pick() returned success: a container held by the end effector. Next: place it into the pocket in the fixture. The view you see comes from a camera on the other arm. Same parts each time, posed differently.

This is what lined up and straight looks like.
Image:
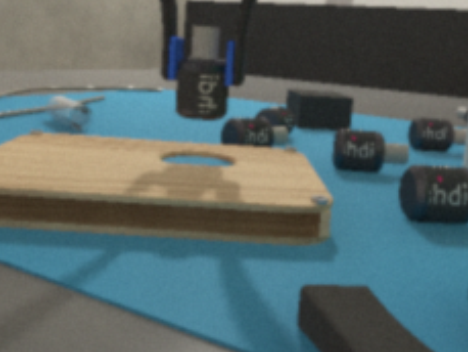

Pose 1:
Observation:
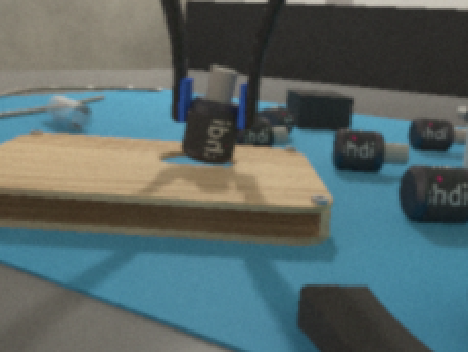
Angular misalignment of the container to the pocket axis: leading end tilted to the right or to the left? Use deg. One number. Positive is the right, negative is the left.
-9
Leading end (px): (205, 158)
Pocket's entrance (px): (198, 158)
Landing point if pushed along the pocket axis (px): (205, 162)

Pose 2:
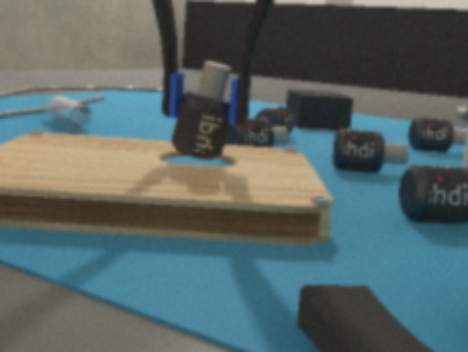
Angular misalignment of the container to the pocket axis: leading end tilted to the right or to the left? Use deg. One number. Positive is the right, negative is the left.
-11
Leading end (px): (195, 152)
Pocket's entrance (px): (198, 158)
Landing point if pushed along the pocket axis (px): (194, 161)

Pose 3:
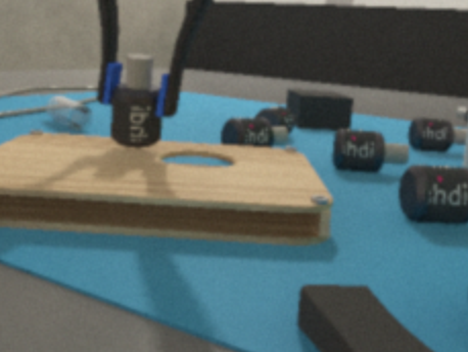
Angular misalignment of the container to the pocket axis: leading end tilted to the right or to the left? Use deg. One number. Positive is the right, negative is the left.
0
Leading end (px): (135, 141)
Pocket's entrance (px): (198, 158)
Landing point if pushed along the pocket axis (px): (135, 150)

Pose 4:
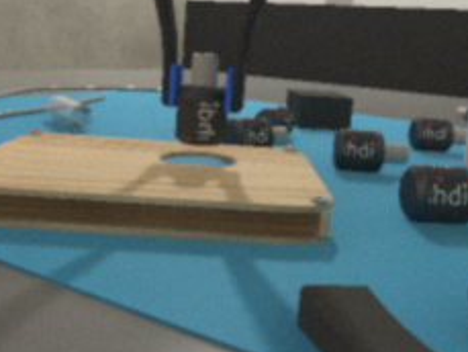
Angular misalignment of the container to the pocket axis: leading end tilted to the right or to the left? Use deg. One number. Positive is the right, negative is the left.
0
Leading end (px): (200, 142)
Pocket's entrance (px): (198, 158)
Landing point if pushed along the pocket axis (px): (199, 157)

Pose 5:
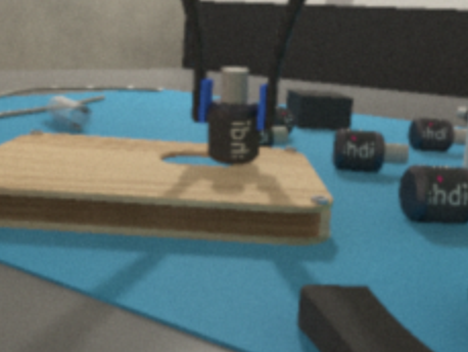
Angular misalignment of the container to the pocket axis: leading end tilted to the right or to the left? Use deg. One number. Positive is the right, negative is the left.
3
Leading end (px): (233, 158)
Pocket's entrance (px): (198, 158)
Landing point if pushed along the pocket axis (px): (232, 162)

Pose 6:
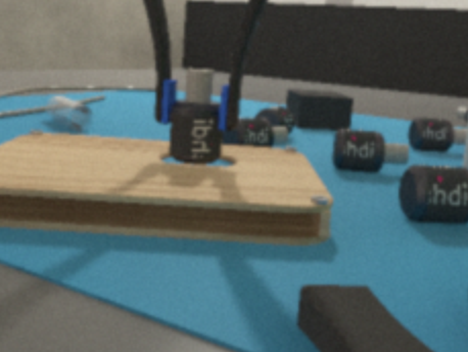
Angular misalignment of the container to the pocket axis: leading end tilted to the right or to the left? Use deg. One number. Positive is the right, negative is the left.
0
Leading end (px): (194, 159)
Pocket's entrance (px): (198, 158)
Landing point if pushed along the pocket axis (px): (194, 160)
